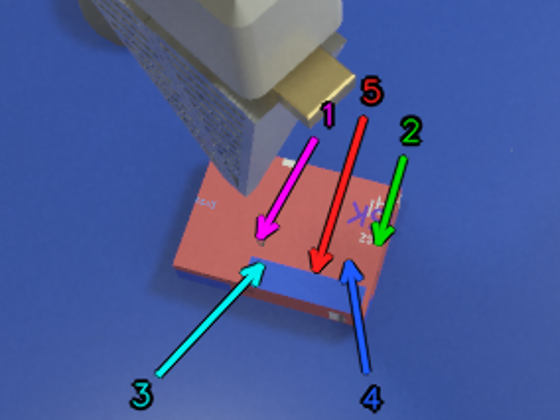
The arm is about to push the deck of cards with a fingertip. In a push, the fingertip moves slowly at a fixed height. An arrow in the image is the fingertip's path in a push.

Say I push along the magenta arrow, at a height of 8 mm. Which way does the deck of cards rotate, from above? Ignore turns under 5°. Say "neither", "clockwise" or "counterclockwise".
counterclockwise
